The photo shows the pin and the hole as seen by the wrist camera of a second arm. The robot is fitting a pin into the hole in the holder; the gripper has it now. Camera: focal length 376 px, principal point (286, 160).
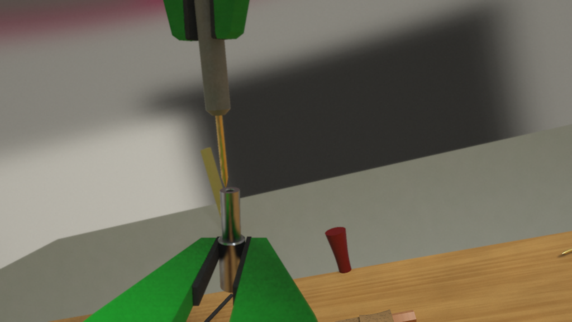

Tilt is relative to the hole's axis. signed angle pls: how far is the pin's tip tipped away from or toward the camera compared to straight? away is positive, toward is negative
-2.4°
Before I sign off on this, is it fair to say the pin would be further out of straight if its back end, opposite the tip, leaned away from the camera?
Yes
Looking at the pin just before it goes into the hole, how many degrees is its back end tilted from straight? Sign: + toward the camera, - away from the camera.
-2.4°
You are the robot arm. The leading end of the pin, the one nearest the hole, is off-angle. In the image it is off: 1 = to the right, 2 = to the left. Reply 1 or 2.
1
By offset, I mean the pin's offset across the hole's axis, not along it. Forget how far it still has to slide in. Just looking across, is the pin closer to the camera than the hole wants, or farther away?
closer
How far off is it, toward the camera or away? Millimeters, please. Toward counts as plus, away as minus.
+3.0 mm
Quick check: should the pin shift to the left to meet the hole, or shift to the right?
It should shift to the right.
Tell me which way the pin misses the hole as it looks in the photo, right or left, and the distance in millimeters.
Left, 1.4 millimeters
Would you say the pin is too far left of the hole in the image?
Yes
